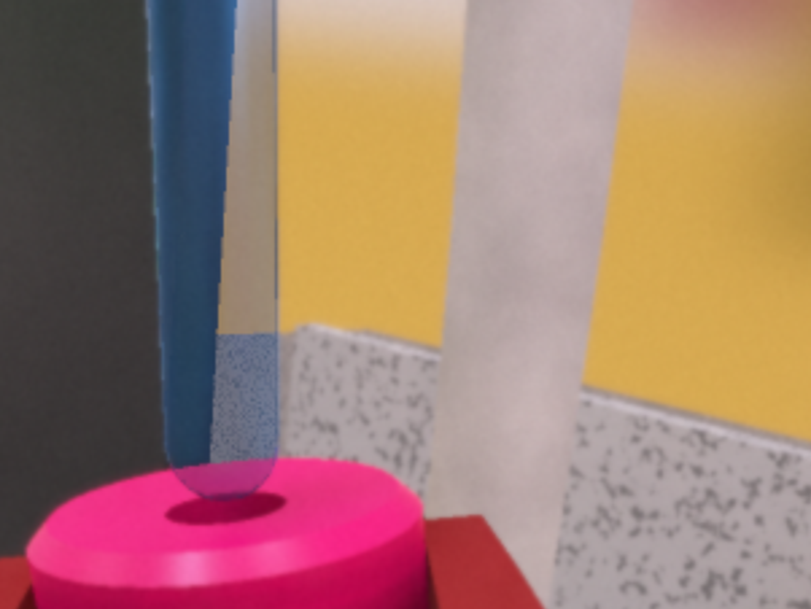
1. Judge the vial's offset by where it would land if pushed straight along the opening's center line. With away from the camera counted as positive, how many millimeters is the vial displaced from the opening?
-3.5 mm
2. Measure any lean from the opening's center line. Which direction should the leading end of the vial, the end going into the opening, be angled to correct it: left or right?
right
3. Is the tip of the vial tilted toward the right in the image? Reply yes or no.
no
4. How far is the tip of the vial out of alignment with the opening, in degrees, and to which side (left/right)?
6 degrees, left
